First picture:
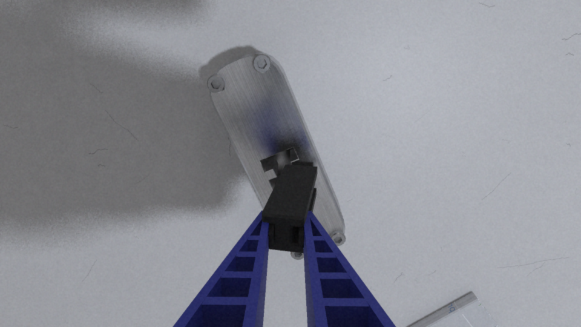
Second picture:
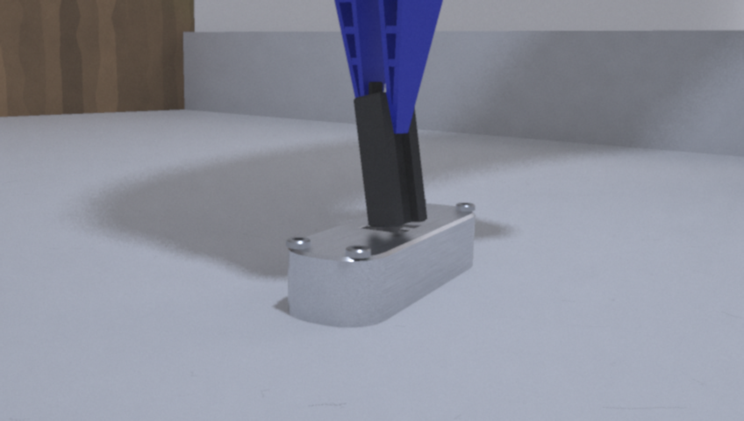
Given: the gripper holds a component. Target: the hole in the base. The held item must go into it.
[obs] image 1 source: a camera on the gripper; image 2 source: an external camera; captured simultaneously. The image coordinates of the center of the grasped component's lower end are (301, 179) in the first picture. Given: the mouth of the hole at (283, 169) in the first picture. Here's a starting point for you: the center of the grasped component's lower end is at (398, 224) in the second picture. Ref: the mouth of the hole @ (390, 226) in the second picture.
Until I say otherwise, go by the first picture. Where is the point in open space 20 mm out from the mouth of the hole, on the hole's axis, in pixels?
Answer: (282, 190)

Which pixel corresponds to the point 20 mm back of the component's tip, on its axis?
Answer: (293, 203)

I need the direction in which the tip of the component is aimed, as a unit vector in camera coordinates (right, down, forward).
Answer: [0.18, -0.38, 0.91]

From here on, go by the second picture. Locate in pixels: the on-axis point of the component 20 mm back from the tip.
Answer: (390, 159)

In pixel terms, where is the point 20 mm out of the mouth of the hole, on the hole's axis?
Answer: (392, 163)

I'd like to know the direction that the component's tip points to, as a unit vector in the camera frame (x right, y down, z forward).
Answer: [0.12, 0.99, 0.08]

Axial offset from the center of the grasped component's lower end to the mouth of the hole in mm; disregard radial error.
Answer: 2.4 mm

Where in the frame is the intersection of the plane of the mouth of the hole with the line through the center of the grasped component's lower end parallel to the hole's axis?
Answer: (397, 231)

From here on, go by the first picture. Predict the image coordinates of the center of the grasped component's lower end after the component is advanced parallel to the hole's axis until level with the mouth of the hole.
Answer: (301, 177)

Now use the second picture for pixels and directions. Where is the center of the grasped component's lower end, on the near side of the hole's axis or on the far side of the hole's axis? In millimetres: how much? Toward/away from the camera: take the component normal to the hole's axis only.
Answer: 7.5 mm to the near side

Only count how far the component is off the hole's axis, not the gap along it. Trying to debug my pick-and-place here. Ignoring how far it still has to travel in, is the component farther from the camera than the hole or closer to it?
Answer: Closer

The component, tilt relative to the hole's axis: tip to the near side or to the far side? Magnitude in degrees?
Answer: 6° to the near side

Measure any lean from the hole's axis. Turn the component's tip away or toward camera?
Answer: away

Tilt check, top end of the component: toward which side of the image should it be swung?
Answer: Right

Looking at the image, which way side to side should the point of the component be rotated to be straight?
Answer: Left

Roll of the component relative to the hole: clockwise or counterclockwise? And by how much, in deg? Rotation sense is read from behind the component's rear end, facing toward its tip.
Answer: 24° clockwise

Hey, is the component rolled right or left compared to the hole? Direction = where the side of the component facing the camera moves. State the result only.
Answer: left

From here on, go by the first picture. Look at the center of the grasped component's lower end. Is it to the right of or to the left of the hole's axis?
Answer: right

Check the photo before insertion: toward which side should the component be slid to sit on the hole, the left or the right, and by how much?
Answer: The left, 7.2 mm

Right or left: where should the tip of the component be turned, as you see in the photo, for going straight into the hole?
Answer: left

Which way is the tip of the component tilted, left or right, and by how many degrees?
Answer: Right, 10 degrees
